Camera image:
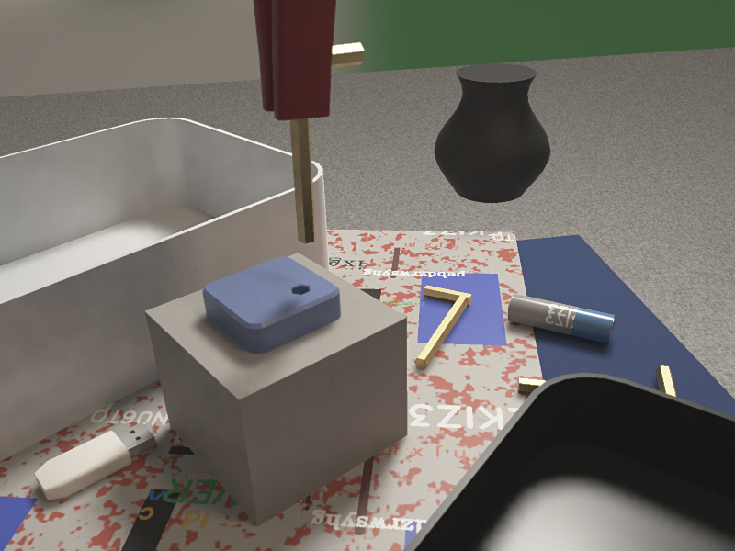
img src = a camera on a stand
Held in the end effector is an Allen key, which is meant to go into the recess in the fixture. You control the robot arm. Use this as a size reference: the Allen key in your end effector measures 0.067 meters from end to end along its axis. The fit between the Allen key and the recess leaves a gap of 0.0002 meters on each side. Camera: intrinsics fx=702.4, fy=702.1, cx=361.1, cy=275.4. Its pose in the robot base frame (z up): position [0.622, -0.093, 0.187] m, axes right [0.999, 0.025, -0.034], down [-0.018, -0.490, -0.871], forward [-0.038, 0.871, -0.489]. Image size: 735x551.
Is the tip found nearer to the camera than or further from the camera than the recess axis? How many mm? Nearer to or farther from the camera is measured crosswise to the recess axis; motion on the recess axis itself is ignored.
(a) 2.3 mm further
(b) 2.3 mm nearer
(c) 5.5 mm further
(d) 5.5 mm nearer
a

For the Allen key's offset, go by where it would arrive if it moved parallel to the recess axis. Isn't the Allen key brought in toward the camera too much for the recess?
No

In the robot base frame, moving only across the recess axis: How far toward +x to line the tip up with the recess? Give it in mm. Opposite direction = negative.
-3.7

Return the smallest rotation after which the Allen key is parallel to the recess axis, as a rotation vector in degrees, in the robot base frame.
[-1, -1, 0]

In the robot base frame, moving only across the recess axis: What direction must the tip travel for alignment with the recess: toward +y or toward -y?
-y

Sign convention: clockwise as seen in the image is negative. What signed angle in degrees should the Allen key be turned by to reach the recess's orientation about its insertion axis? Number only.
15

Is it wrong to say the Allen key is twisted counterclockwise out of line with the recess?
Yes

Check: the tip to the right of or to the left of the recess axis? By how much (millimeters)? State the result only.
Right, 4.0 mm

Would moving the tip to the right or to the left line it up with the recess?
Left

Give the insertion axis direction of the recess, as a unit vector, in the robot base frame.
[0.00, 0.00, -1.00]

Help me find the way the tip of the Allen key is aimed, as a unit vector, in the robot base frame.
[-0.02, 0.02, -1.00]

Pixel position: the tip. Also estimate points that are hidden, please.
[307, 240]

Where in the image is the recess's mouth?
[300, 289]

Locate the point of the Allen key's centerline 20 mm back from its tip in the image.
[303, 188]

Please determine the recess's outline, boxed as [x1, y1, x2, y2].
[291, 284, 309, 294]

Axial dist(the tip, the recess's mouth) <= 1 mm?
No

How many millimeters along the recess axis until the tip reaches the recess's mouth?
18.8 mm

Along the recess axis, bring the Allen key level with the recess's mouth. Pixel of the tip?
[310, 285]
